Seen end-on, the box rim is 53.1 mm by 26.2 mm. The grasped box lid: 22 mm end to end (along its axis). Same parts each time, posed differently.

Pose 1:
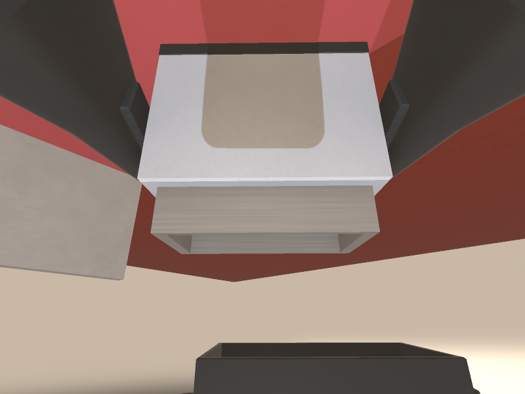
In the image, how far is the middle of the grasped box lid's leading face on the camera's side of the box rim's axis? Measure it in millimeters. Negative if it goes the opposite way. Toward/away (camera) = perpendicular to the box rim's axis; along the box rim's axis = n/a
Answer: -9
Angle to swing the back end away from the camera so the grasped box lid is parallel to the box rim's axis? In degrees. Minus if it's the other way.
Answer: 0
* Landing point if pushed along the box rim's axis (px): [311, 249]

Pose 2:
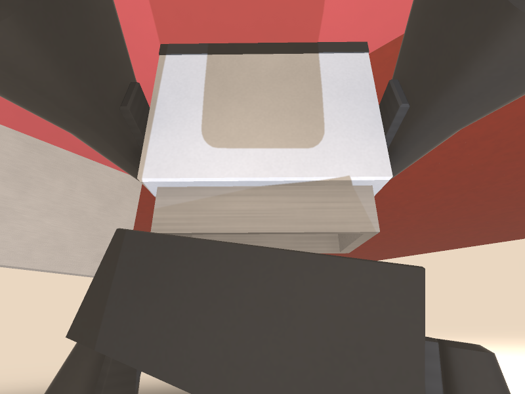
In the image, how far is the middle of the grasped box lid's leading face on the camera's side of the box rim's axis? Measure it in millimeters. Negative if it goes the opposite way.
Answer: +16
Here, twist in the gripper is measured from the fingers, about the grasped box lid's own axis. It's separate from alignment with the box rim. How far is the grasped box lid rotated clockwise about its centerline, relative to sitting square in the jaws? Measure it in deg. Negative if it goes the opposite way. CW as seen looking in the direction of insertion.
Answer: 0
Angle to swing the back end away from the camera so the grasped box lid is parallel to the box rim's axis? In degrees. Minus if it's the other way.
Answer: +2
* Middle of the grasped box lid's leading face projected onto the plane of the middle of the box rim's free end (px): [263, 229]

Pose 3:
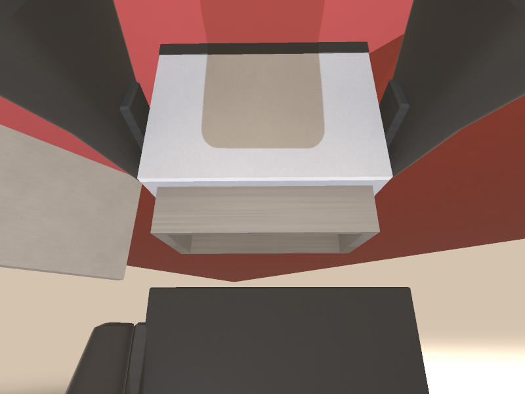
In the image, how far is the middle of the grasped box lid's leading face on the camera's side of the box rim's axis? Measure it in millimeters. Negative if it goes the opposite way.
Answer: -2
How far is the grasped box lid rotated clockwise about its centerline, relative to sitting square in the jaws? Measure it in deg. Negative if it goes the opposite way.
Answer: -20
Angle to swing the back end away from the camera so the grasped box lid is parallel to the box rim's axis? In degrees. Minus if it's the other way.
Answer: -2
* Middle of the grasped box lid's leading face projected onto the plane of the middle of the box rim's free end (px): [274, 246]

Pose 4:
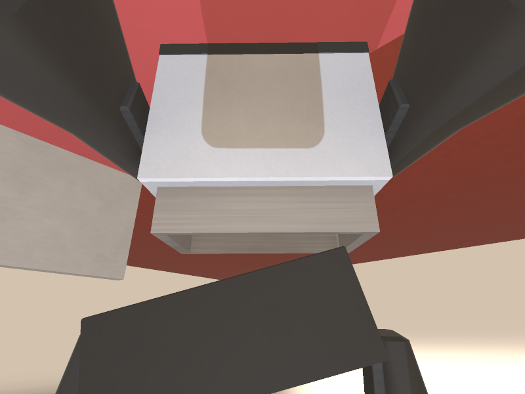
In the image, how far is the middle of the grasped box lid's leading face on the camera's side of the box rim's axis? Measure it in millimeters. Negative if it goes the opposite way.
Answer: -1
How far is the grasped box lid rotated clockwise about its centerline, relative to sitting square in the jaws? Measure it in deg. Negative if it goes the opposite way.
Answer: -1
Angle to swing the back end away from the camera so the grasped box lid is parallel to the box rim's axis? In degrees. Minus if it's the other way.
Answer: +6
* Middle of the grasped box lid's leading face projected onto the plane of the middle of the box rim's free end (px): [230, 245]

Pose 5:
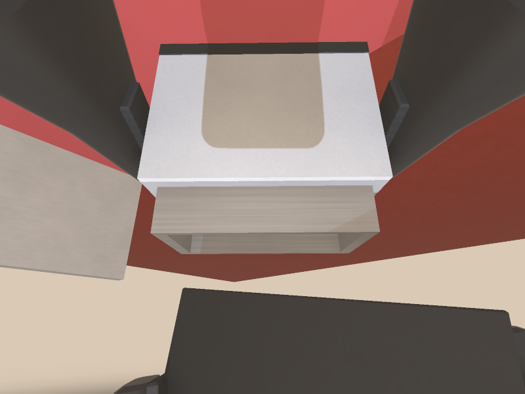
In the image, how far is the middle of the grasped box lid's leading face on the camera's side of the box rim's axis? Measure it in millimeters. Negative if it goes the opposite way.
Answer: +9
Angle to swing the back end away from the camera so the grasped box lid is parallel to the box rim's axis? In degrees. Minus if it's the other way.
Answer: +2
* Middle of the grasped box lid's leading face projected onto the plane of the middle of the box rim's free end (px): [320, 235]

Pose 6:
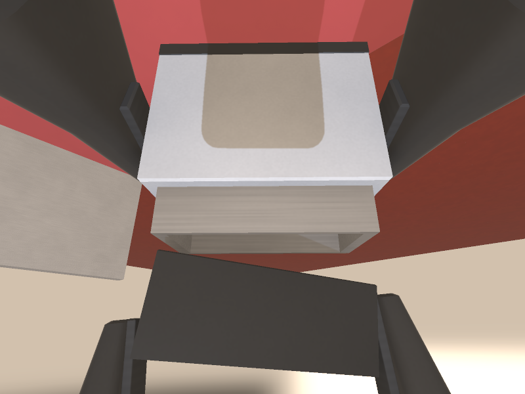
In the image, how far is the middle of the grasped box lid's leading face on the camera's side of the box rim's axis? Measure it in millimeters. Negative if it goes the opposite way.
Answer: -9
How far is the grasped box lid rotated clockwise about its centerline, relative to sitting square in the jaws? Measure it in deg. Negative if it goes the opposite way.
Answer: +17
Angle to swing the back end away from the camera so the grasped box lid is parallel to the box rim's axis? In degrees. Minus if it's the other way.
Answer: -1
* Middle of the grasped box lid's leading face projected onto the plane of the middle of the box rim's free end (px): [260, 251]

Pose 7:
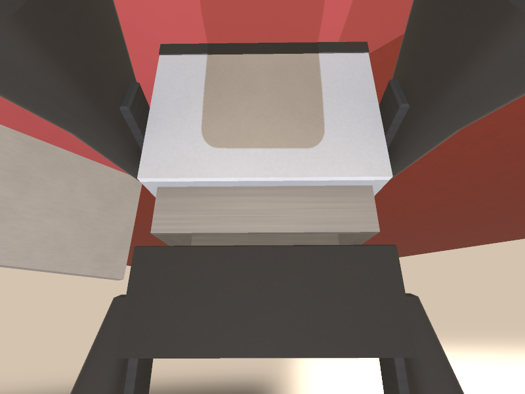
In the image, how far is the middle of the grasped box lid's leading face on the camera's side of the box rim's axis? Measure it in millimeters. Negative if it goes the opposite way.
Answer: 0
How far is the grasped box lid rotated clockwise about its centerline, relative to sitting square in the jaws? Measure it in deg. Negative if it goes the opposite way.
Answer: 0
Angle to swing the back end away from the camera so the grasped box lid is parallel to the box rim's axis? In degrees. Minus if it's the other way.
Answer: 0
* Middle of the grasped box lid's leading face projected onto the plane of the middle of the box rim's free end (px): [265, 244]

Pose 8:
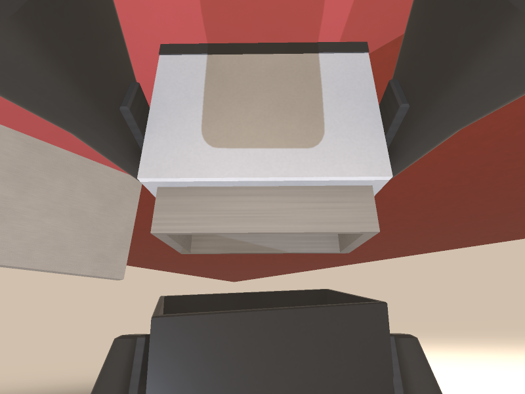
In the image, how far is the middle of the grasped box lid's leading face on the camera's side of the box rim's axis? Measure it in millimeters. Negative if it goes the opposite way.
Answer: -8
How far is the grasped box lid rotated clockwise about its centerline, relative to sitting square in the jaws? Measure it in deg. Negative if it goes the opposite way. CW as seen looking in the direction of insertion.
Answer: +17
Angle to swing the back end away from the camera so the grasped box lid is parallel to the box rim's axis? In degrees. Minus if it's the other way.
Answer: -10
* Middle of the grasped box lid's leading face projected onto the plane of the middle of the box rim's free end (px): [264, 250]
